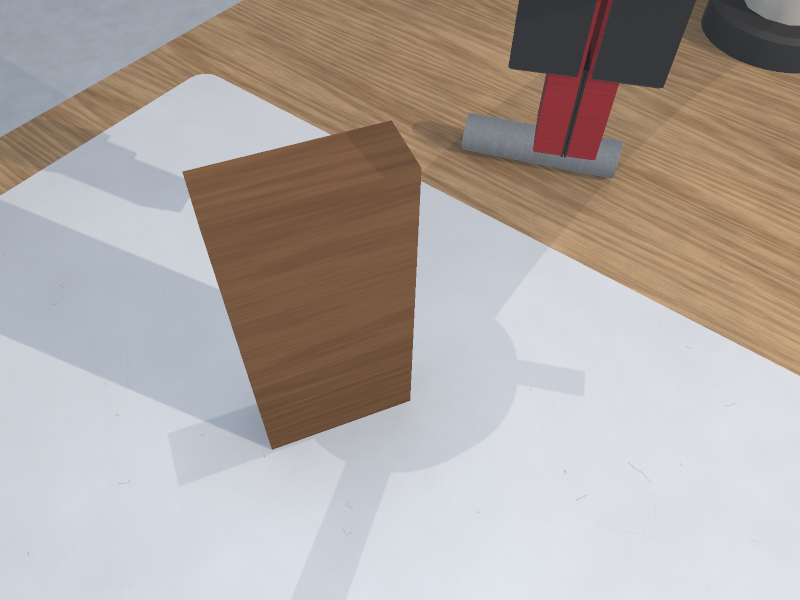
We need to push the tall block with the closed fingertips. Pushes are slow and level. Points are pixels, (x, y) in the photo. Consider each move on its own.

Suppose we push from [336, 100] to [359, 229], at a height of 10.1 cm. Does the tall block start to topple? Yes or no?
Yes

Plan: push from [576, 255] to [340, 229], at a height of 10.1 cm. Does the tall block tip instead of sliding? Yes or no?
Yes
